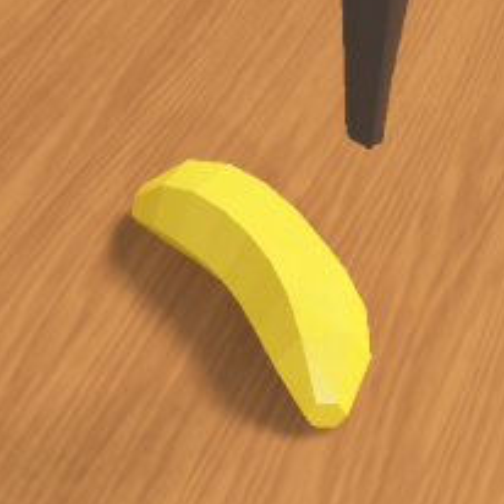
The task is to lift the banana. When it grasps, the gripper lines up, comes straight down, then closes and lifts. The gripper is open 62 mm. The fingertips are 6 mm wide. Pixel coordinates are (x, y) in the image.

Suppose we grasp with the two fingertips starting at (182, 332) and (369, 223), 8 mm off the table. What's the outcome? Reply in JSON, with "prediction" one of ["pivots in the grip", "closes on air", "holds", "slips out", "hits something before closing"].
{"prediction": "holds"}
